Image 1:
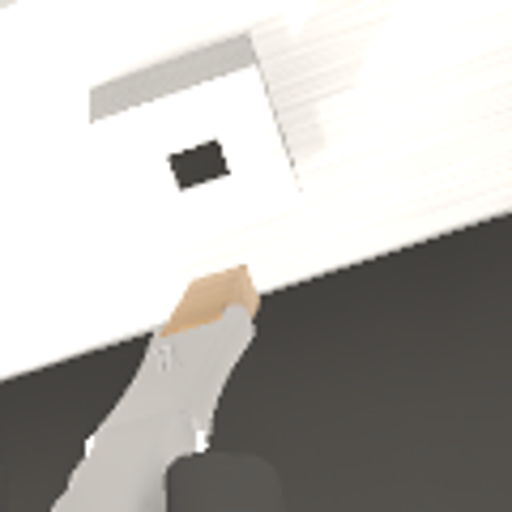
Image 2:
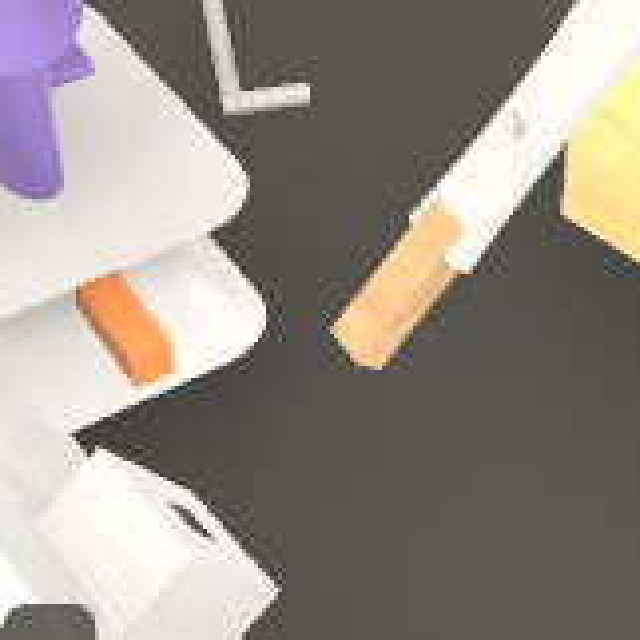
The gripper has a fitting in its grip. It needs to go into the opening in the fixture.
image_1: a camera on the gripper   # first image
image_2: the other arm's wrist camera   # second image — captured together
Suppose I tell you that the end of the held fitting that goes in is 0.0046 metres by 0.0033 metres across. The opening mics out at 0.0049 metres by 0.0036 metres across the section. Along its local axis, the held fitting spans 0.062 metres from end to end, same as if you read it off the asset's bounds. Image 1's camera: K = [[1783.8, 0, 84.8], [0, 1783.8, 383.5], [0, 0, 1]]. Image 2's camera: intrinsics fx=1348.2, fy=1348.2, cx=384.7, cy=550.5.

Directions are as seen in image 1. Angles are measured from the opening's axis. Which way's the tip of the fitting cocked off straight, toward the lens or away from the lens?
Away
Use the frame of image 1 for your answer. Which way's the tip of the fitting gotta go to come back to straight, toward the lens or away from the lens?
Toward
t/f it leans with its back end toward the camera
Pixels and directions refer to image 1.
true
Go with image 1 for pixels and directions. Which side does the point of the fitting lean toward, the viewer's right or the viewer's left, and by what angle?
The viewer's right, 10°
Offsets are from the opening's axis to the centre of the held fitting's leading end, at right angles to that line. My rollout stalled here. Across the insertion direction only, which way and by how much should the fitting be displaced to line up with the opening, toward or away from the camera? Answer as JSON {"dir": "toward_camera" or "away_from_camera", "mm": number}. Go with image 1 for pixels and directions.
{"dir": "toward_camera", "mm": 2.4}
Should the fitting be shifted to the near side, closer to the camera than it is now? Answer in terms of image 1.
Yes
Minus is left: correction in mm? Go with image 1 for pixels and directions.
-0.7 mm
